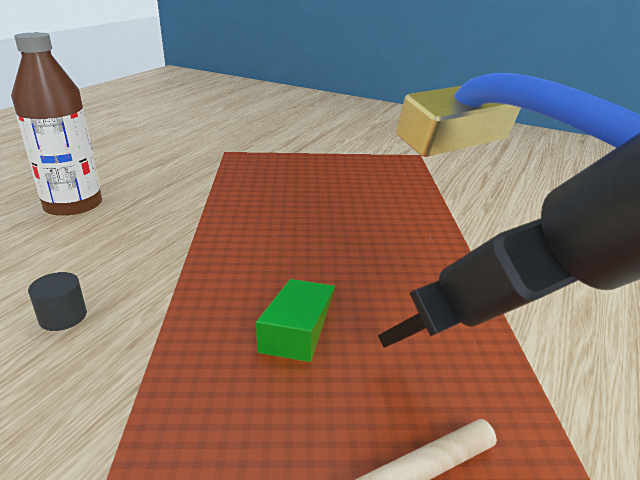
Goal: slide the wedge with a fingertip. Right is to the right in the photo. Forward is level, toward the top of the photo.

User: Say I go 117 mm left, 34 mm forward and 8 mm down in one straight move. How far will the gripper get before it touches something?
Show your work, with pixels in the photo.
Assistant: Path of the gripper's tip: (390, 337) to (231, 312)
Height above the table: 27 mm to 19 mm
After 48 mm, a finger hits the wedge at (313, 326).
Answer: About 48 mm
